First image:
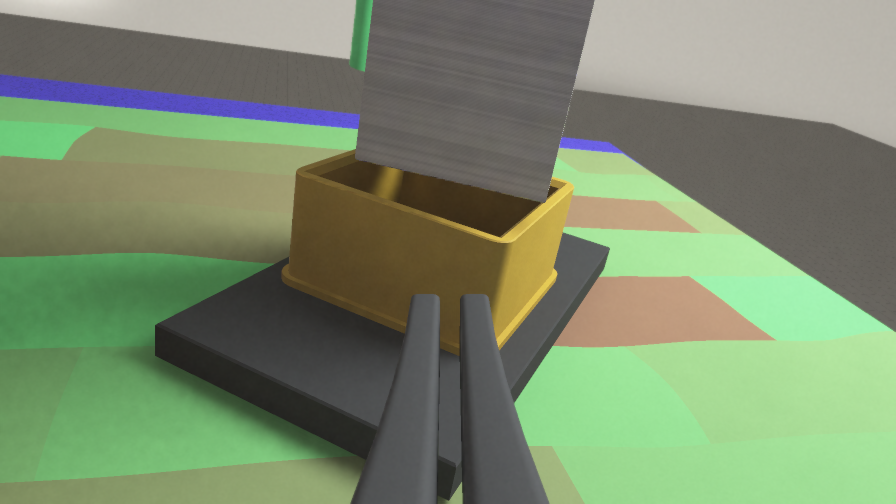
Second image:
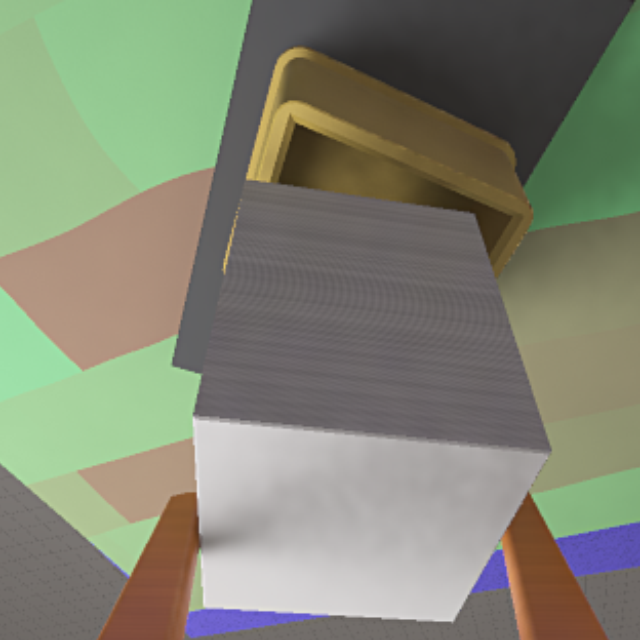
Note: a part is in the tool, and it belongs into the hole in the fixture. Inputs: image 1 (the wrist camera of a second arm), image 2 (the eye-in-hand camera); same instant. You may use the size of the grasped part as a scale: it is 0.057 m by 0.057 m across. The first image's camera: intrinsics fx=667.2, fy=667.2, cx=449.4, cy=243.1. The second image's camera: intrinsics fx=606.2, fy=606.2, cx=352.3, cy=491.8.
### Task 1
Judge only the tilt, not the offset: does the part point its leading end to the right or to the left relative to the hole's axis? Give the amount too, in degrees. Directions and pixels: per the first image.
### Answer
0°
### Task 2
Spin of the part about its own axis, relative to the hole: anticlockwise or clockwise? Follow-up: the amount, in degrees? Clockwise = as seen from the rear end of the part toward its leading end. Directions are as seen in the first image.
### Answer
anticlockwise, 13°
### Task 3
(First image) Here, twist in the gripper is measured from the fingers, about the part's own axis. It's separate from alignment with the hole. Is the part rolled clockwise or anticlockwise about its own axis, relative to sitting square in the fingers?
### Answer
clockwise
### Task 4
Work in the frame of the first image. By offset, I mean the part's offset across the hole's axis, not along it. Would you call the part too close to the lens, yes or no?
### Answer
No
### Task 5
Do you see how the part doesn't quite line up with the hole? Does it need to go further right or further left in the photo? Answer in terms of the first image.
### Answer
It needs to go further left.
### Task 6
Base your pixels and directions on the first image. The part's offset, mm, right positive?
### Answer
5 mm
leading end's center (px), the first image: [466, 156]
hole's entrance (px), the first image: [445, 177]
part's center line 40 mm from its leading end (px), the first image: [489, 31]
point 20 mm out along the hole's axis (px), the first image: [456, 118]
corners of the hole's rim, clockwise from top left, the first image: [313, 171], [408, 137], [560, 183], [497, 233]
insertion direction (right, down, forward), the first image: [-0.17, 0.90, 0.40]
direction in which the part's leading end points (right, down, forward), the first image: [-0.17, 0.90, 0.40]
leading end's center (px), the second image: [345, 298]
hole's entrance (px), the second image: [363, 279]
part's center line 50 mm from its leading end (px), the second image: [348, 419]
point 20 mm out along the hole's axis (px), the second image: [366, 319]
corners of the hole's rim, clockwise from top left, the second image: [295, 125], [514, 219], [412, 387], [233, 331]
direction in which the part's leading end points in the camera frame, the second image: [-0.02, -0.76, 0.65]
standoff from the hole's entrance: 8 mm
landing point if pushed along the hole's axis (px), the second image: [345, 283]
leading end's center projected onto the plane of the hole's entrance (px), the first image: [462, 179]
